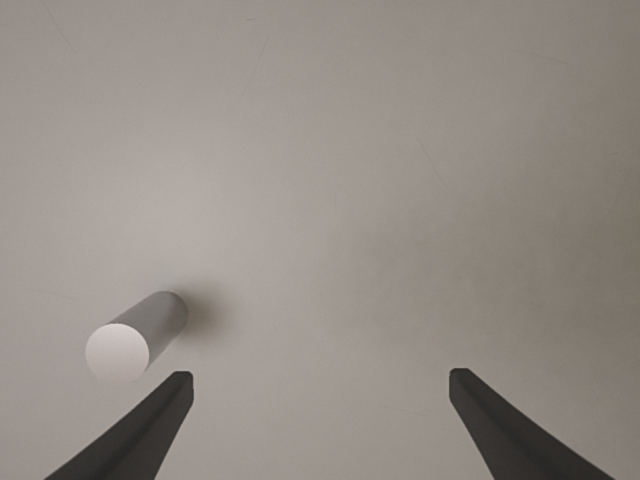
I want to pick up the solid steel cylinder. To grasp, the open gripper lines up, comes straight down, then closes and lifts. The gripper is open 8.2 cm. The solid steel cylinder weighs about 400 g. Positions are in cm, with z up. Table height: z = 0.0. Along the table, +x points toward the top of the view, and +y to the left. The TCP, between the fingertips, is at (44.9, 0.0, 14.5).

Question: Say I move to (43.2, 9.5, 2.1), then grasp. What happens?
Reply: It's held firmly, and lifts cleanly.

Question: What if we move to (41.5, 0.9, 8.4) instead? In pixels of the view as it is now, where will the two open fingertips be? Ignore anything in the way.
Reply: (210, 401) and (389, 399)

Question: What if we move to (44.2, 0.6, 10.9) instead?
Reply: (202, 365) and (408, 363)

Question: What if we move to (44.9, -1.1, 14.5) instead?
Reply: (226, 386) and (481, 384)

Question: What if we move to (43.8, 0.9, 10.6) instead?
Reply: (195, 370) and (397, 368)

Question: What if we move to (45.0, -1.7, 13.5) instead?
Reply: (249, 369) and (488, 367)

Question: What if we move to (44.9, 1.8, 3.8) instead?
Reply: (211, 304) and (361, 302)

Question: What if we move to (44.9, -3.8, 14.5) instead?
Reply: (309, 386) and (564, 383)

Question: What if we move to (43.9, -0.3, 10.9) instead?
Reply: (224, 373) and (429, 371)
